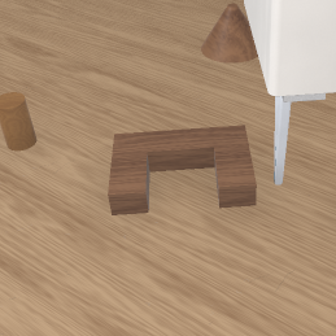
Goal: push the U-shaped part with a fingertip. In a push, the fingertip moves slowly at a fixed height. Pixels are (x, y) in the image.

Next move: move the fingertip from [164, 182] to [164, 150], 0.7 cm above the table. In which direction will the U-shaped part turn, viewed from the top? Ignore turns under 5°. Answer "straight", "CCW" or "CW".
CW

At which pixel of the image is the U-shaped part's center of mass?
[181, 163]
